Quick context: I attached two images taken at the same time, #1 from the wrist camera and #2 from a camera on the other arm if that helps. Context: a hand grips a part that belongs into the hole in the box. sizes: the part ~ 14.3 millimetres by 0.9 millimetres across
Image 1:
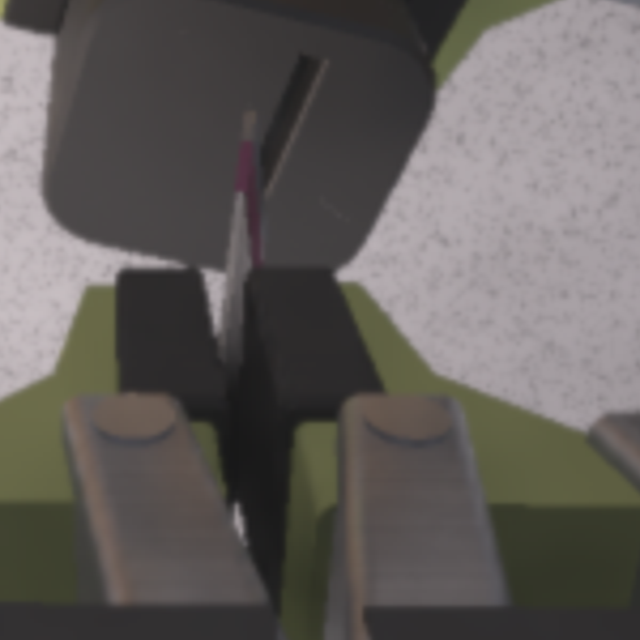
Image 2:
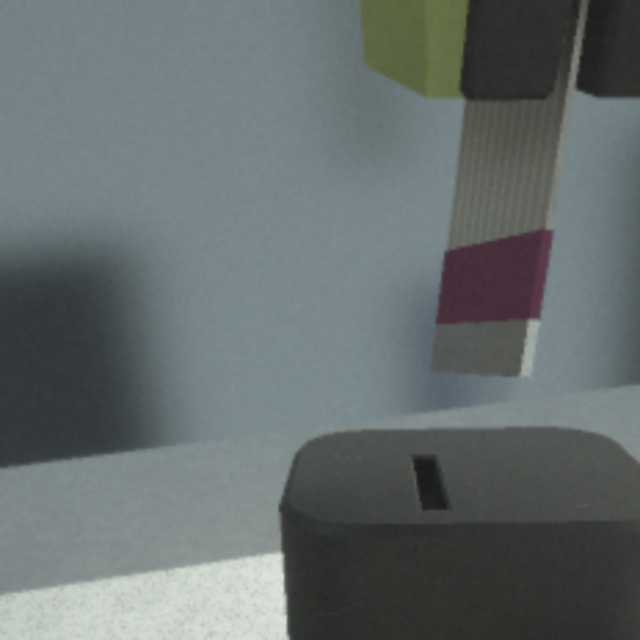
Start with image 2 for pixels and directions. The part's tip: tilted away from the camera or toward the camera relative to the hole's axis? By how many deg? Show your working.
If it were straight, the part would be seen about 80° from end-on
It's seen about 91° from end-on
Its rear end leans 91 - 80 = 11° away from the camera, so its tip points toward the camera
=> Toward, 11°
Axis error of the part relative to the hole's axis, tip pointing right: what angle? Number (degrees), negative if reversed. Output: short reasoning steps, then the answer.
Tip at (475, 374)
10 mm back along its center line: (493, 241)
If it were straight, that would be at (483, 239)
The difference has a component of 11.5 px right
At about 12.94 px/mm, that's 11.5 / 12.94 = 0.9 mm
Its rear end leans asin(0.9 / 10) = 5° that way, so its tip points left
=> -5
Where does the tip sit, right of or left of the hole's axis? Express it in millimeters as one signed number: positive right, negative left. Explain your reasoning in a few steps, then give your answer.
Tip at (475, 374), hole at (428, 479)
Gap along the axis ≈ 9.1 mm
Pushed straight in, it lands at (469, 479)
Its miss has a component of 40.6 px right
Scale that way ≈ 11.23 px/mm
Offset = 40.6 / 11.23 = 3.6 mm
=> 3.6
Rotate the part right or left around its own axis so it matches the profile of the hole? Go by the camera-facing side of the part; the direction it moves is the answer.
Left
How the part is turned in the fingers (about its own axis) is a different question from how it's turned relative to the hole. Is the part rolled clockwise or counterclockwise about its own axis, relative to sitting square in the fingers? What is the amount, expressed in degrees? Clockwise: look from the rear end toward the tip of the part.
Counterclockwise, 9°
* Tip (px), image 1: (256, 173)
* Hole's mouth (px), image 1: (283, 129)
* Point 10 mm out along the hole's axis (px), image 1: (295, 190)
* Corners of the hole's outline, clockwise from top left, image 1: (302, 56), (324, 61), (265, 195), (244, 191)
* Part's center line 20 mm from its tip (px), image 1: (235, 351)
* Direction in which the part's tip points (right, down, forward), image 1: [0.19, -0.72, 0.67]
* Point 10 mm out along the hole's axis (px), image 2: (432, 363)
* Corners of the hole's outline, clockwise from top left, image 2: (412, 455), (434, 455), (448, 508), (421, 509)
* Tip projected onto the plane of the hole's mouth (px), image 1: (247, 118)
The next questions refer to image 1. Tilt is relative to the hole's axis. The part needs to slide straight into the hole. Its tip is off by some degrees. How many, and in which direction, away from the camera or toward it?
7 degrees, toward the camera.
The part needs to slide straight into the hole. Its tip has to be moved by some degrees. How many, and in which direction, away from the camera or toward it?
7 degrees, away from the camera.
